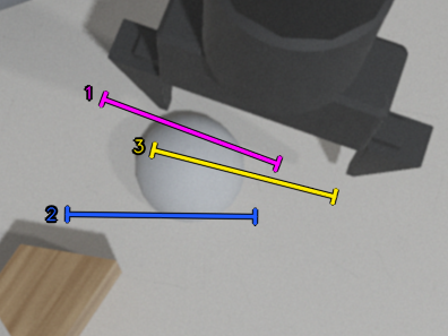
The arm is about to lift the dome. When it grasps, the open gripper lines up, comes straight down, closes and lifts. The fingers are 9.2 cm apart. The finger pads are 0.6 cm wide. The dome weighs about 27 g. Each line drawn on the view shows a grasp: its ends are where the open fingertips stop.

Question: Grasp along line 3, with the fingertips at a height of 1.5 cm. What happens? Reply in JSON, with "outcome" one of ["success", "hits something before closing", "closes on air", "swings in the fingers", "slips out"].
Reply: {"outcome": "hits something before closing"}
